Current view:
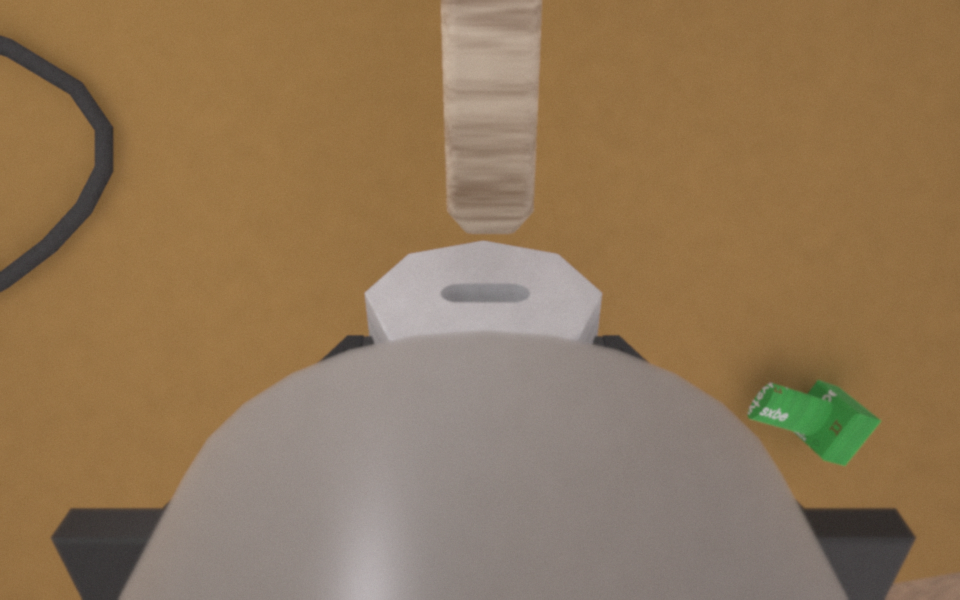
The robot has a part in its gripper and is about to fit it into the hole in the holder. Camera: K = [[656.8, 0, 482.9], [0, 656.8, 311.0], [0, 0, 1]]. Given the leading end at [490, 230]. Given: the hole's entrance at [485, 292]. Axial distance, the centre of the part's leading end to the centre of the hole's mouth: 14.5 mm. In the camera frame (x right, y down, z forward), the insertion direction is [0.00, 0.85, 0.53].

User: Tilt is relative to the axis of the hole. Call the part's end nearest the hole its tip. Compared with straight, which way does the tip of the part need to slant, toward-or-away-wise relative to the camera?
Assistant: Away from the camera

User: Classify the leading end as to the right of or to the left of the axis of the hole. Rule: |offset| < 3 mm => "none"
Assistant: none

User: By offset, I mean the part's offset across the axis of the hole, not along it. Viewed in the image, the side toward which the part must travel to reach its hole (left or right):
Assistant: Left

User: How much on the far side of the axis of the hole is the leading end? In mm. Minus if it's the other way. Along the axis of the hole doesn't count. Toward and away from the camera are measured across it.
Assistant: -2

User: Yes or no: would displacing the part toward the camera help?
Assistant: No

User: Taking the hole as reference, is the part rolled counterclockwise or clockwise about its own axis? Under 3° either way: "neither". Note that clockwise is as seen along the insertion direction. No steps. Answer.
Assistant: neither

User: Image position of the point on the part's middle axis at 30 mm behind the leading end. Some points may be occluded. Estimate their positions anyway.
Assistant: [491, 59]

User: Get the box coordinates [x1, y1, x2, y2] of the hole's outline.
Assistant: [440, 283, 530, 302]

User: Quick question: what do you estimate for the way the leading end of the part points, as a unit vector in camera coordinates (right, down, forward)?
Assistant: [0.00, 0.87, 0.50]

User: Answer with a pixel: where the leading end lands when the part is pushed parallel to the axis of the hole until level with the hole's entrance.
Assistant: [489, 297]
